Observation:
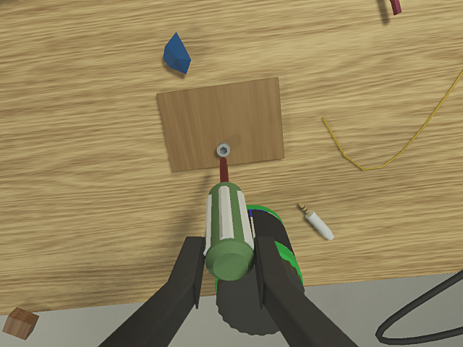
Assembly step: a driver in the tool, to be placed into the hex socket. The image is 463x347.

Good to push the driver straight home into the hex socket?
Not yet. Tilt the driver's rear end 3° left and 6° up in the image, pivoting on its leading end. Roll it 7° counterclockwise, as seen from its rear end. Move the driver 2.5 mm up in the image. Then slide it straight in.

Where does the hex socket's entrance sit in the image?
(223, 150)

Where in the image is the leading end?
(223, 160)

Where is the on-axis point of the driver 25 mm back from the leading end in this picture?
(224, 174)

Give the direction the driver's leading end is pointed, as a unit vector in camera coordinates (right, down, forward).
[-0.05, -0.40, 0.91]

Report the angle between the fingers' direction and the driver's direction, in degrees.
6

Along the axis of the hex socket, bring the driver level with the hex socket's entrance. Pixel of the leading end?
(223, 153)

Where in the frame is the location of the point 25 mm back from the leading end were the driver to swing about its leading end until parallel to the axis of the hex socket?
(222, 171)
